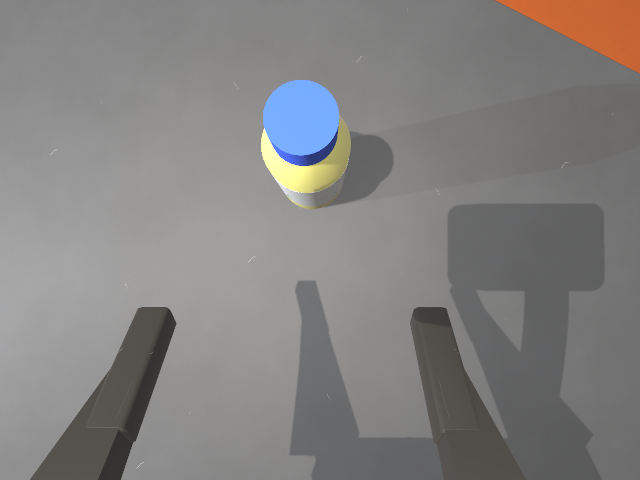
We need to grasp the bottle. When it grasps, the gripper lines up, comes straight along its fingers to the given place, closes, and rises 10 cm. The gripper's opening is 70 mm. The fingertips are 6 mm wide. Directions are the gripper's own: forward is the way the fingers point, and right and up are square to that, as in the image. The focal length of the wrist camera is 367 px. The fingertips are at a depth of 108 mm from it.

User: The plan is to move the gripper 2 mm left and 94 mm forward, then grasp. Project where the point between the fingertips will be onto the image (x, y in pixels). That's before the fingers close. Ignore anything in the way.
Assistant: (300, 153)

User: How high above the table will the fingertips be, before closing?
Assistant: 68 mm

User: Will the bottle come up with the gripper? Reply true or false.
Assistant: true

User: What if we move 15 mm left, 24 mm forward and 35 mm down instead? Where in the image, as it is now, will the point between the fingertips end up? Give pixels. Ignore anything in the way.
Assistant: (263, 316)

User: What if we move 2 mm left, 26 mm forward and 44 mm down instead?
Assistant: (297, 325)
